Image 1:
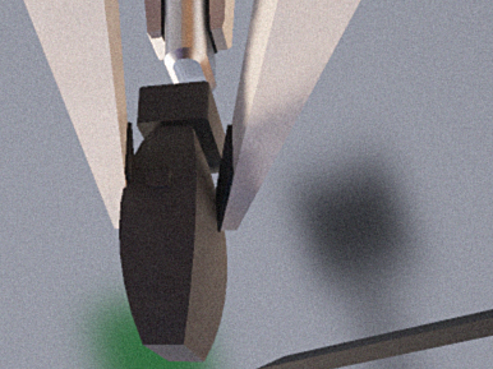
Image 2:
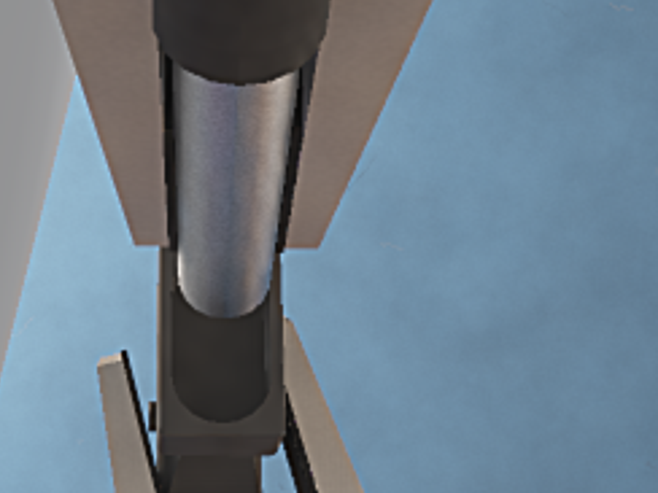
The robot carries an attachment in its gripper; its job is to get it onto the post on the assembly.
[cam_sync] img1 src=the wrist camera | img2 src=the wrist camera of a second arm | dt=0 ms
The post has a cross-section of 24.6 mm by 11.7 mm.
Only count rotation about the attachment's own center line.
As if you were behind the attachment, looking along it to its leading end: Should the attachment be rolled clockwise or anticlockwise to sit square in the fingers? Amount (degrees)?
14 deg clockwise
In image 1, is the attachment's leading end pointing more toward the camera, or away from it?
Away
